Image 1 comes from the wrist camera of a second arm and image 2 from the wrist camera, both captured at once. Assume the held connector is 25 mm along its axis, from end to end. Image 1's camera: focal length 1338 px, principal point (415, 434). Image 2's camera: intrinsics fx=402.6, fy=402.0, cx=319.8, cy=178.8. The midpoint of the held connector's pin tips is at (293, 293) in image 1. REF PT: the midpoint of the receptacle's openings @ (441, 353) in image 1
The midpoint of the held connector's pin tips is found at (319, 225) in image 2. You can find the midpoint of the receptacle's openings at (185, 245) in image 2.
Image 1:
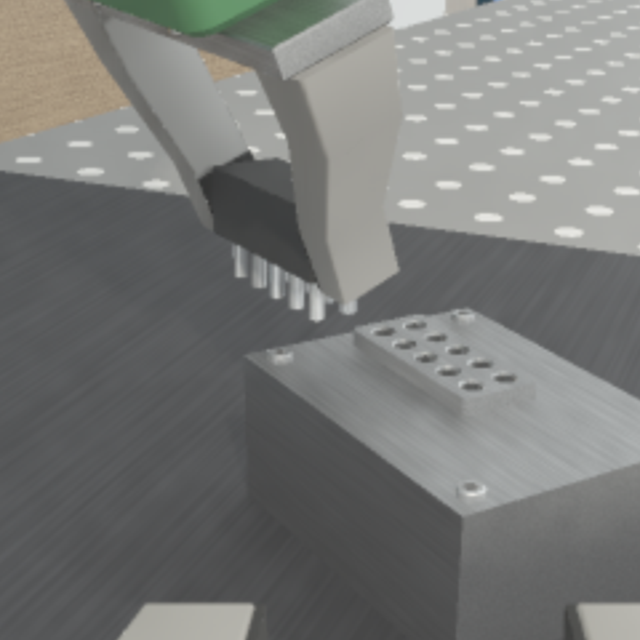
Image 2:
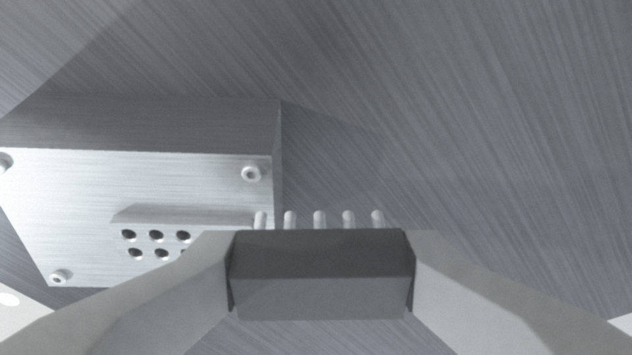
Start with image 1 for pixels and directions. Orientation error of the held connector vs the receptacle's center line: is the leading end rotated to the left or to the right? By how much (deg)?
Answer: 0°
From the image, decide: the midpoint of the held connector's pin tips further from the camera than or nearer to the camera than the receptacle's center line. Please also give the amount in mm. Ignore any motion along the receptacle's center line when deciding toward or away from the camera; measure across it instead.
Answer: 27.4 mm further
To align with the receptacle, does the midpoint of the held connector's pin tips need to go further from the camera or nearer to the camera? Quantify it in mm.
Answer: 27.4 mm nearer
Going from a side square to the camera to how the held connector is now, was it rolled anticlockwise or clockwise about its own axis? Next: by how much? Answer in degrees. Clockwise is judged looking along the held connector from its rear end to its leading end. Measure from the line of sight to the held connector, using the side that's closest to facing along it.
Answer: 31° anticlockwise
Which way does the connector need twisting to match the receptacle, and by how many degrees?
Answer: Clockwise, 2°
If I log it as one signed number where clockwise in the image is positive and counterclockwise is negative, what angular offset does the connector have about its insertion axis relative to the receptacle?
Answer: -2°
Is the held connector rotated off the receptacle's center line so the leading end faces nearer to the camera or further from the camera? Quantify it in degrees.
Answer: 1° nearer
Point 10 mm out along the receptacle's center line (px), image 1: (444, 307)
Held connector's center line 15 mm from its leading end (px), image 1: (292, 227)
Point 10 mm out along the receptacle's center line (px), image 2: (176, 272)
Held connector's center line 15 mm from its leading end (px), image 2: (320, 267)
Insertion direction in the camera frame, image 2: [-0.01, -0.61, 0.79]
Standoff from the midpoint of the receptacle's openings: 2.3 mm
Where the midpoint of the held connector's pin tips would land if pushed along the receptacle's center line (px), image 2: (319, 219)
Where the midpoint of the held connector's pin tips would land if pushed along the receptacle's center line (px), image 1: (293, 302)
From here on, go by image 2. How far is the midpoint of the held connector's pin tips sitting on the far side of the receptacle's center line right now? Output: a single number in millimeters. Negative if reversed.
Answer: -19.8
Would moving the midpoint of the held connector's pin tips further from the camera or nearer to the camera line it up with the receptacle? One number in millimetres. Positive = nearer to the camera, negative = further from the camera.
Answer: -19.8
